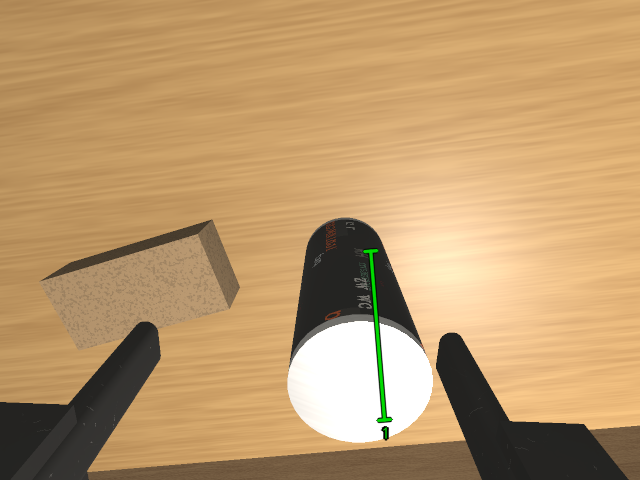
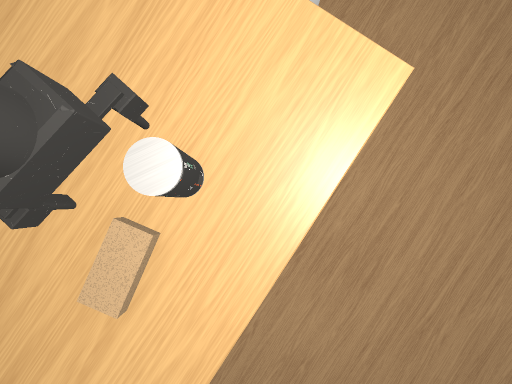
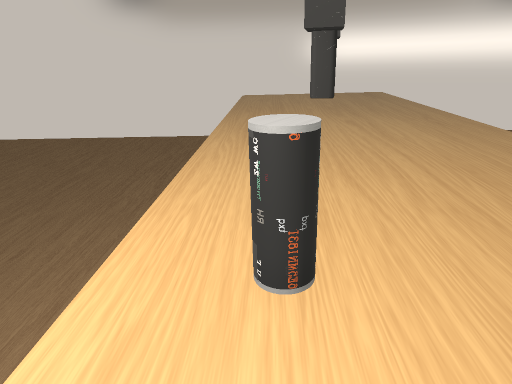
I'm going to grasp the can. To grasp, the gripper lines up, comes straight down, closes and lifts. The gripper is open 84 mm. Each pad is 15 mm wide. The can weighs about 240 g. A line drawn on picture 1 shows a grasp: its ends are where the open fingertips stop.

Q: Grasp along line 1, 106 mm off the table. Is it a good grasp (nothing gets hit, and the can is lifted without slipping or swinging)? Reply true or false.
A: true

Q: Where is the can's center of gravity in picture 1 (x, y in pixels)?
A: [349, 300]
